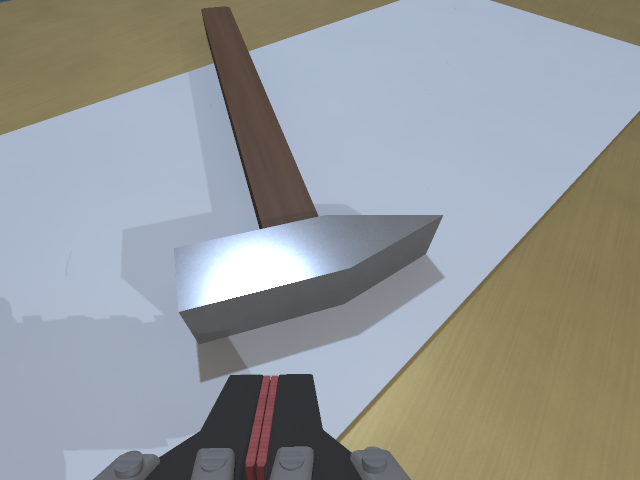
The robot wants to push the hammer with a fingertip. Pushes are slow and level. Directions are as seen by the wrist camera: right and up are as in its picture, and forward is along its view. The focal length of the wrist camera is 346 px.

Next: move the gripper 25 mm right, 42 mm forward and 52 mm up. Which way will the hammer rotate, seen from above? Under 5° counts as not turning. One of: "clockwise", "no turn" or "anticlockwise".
anticlockwise

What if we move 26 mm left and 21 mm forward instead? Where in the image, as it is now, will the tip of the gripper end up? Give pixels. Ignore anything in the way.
(202, 372)

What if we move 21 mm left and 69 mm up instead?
(194, 149)

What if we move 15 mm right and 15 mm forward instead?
(325, 380)

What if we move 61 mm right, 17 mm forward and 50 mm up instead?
(468, 222)

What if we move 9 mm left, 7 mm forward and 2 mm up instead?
(245, 384)
